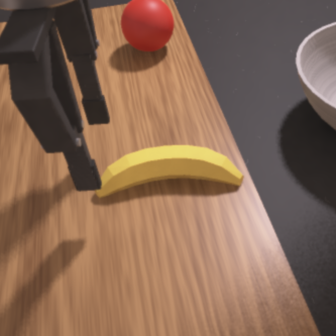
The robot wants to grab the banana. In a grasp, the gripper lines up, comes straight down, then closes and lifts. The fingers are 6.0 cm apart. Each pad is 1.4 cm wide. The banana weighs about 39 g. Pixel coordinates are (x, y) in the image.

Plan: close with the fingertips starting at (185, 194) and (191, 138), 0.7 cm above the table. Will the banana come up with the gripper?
Yes.
